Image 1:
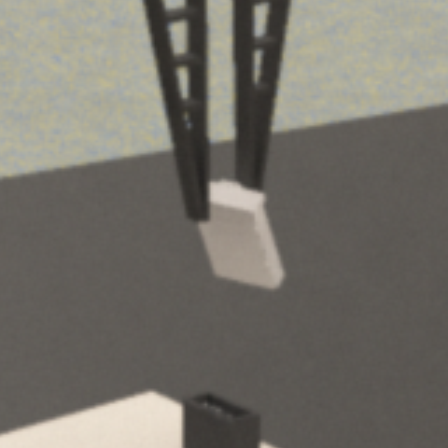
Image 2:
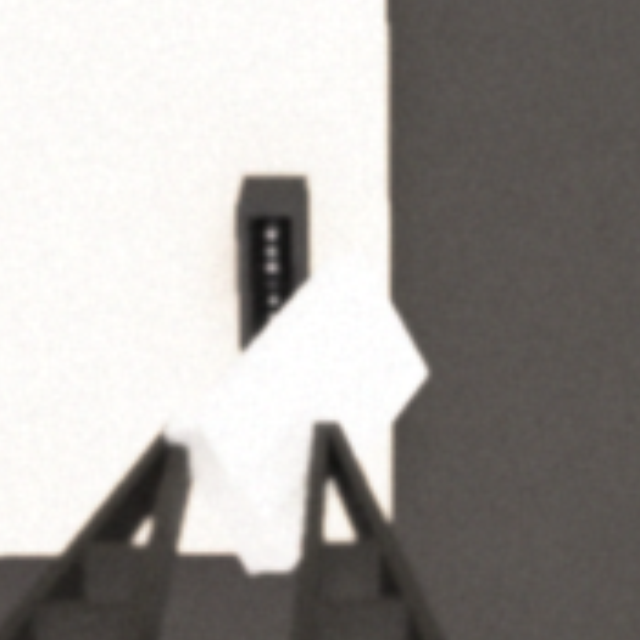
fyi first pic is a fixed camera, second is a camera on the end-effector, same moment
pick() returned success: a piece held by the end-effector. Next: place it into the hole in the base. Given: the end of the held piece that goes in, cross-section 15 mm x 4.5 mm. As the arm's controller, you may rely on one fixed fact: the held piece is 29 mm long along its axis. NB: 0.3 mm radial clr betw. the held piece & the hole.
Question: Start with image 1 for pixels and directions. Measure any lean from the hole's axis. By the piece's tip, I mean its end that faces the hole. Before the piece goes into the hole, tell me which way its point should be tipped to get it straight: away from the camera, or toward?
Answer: Toward

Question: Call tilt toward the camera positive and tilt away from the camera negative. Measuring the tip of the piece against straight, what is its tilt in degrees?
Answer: -33°

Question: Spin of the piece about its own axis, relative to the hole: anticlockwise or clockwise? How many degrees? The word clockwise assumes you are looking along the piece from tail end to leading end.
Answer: anticlockwise, 24 degrees

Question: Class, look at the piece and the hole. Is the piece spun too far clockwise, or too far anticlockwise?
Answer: anticlockwise

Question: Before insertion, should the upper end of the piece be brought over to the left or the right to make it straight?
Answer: right

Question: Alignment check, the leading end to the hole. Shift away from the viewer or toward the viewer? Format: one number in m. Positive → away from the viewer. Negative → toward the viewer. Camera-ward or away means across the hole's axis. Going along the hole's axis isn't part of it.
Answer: -0.0115

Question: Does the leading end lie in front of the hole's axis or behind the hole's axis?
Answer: behind

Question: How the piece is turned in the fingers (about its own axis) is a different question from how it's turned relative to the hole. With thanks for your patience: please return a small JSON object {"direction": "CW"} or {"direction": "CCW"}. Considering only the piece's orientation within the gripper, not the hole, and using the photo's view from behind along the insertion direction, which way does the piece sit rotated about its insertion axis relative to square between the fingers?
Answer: {"direction": "CCW"}

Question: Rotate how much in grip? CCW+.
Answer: -30°

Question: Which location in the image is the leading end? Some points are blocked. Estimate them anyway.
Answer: (249, 275)

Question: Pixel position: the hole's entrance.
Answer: (220, 405)

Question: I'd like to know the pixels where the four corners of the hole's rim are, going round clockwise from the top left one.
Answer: (189, 398), (208, 393), (251, 413), (233, 418)

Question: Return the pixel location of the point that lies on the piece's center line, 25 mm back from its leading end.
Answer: (227, 205)

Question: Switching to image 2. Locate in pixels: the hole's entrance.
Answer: (271, 280)

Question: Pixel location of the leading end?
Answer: (379, 315)

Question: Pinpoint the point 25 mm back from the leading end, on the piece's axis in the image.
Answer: (248, 474)

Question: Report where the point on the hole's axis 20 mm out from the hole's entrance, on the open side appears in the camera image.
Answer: (260, 342)

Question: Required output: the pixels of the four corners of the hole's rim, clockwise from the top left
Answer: (247, 215), (292, 215), (295, 344), (251, 345)

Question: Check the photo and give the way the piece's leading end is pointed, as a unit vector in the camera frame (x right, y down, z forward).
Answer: [0.46, -0.54, 0.71]

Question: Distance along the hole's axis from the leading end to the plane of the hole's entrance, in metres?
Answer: 0.0261 m

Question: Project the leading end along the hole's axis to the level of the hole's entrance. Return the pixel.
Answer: (379, 238)

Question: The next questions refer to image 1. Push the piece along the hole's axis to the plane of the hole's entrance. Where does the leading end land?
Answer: (251, 386)

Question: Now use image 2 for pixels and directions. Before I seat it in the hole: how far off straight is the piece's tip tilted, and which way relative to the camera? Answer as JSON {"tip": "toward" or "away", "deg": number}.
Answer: {"tip": "toward", "deg": 24}

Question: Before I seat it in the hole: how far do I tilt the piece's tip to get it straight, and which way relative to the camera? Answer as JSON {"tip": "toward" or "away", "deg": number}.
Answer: {"tip": "away", "deg": 24}
